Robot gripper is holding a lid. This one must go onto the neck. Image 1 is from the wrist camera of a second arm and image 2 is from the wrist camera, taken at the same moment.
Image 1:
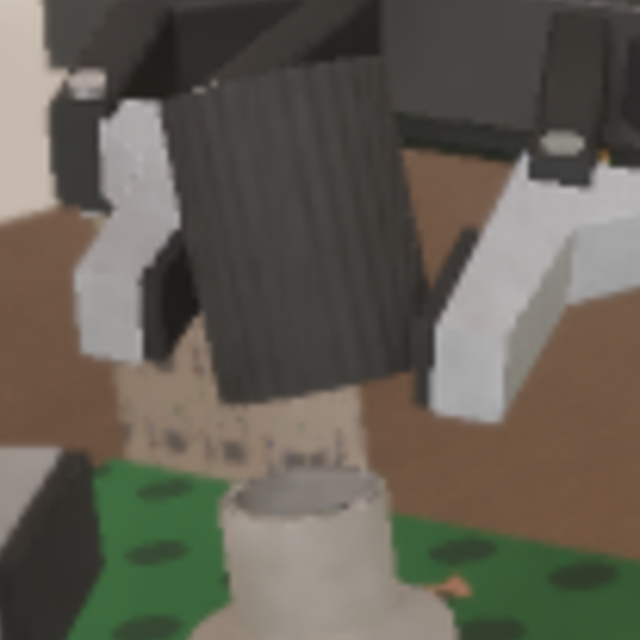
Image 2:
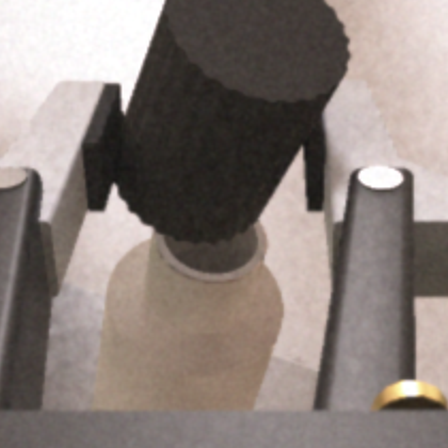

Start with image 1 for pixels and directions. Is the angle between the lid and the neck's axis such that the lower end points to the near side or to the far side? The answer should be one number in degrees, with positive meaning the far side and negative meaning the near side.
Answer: -9

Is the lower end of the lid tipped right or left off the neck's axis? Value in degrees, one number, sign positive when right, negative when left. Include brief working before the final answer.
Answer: Lower end at (331, 378)
30 mm back along its center line: (270, 81)
If it were straight, that would be at (301, 77)
The difference has a component of 30.5 px left
At about 10.36 px/mm, that's 30.5 / 10.36 = 2.9 mm
Its upper end leans asin(2.9 / 30) = 6° that way, so its lower end points right
So: 6

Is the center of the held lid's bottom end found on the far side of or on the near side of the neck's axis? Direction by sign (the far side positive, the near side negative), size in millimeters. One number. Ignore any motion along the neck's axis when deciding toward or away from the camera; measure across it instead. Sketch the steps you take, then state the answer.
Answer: Image 1: lower end at (331, 378), neck at (302, 490)
Image 2: lower end at (190, 174), neck at (211, 235)
Let g be the gap along the axis, d the offset away from image 1's camera, and s the offset to the right in image 1
s ≈ 4.2 mm
In image 1 it looks 10.7 mm out along the axis: 0.95 g + 0.32 d = 10.7
In image 2 it looks 7.7 mm out along the axis: 0.65 g - 0.68 d - 0.33 s = 7.7
Solving: g = 11.9 mm, d = -2.0 mm
So: -2.0
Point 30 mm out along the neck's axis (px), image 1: (269, 200)
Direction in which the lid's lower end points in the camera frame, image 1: [0.18, 0.96, 0.23]
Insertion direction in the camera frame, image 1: [0.06, 0.93, 0.37]
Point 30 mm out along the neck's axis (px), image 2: (246, 83)
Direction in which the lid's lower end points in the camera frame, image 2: [-0.33, 0.59, 0.73]
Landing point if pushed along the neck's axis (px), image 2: (180, 229)
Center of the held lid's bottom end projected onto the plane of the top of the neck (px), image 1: (344, 491)

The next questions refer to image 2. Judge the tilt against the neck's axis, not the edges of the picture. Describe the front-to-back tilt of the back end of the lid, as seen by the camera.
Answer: Leaning toward the camera

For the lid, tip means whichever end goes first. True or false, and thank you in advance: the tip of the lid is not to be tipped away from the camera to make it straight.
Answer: True
